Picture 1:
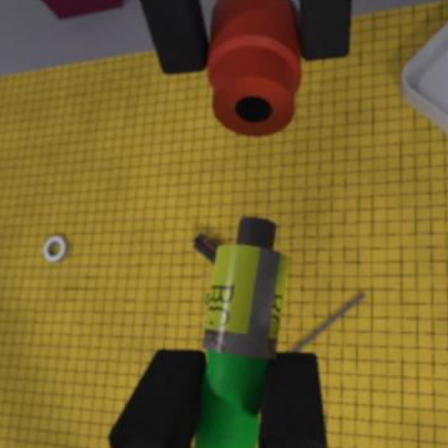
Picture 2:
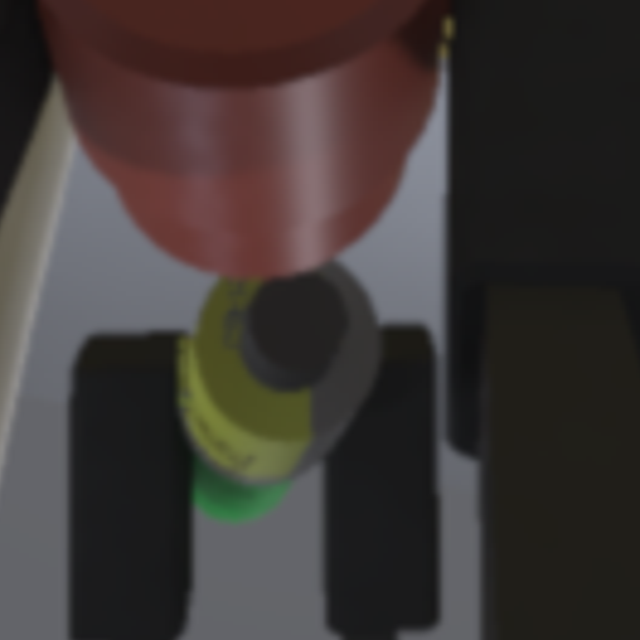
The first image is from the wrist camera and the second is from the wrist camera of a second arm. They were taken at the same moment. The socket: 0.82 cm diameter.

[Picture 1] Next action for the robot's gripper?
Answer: Swing the grasped insert's rear end 7° right and 10° toward the camera, pivoting on its leading end. Shift the grasped insert 1.7 mm left. Then slide it straight in.
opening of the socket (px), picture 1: [253, 110]
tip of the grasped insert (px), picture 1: [258, 222]
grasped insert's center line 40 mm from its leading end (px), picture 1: [227, 426]
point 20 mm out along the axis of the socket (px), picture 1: [251, 191]
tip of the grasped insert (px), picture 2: [297, 318]
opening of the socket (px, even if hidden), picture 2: [260, 132]
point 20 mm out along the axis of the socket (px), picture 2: [271, 276]
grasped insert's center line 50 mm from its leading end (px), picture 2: [242, 446]
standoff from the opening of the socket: 27.0 mm
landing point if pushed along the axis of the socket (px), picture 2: [288, 134]
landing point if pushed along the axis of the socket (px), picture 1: [261, 109]
